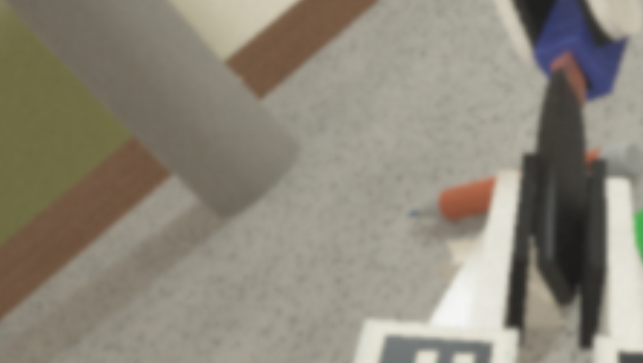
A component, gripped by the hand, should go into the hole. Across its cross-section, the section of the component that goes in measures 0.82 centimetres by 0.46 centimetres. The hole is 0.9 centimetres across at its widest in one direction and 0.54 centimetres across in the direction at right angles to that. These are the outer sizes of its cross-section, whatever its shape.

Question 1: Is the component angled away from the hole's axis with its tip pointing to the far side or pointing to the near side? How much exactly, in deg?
11° to the far side
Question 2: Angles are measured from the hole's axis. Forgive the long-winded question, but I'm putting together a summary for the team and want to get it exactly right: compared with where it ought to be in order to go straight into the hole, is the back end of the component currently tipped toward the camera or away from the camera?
Toward
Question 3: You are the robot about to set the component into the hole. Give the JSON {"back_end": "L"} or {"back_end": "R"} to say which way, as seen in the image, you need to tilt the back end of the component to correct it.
{"back_end": "L"}
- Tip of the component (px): x=567, y=71
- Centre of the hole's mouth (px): x=571, y=74
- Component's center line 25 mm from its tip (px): x=563, y=137
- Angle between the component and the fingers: 5°
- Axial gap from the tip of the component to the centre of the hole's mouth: 0.8 mm
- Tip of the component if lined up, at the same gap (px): x=570, y=77
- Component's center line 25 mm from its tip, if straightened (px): x=535, y=152
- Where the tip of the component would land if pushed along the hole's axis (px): x=568, y=69
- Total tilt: 14°
